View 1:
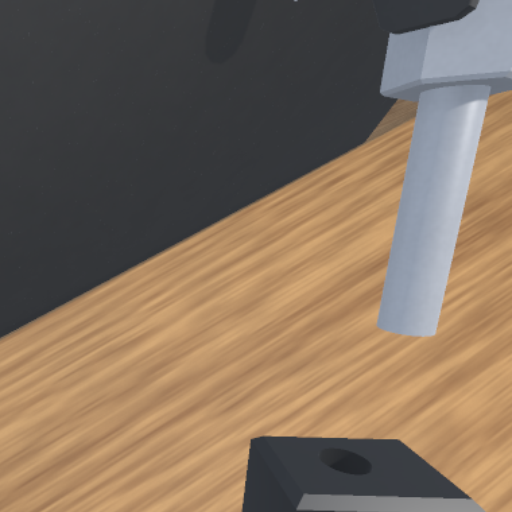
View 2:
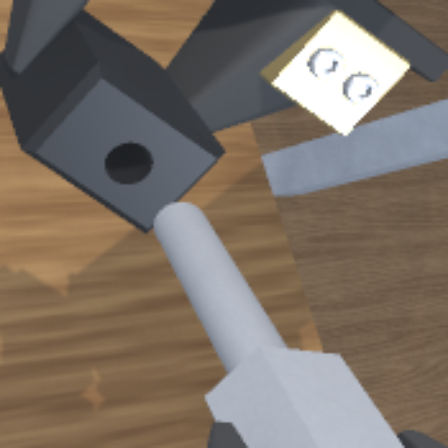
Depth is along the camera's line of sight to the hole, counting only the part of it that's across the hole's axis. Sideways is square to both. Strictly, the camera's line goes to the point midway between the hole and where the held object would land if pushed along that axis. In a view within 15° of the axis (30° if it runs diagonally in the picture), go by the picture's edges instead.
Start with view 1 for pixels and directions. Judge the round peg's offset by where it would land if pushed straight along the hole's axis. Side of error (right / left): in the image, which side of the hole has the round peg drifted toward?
Right

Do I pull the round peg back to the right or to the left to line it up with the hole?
left

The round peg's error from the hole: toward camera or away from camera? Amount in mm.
Toward camera, 1.6 mm.
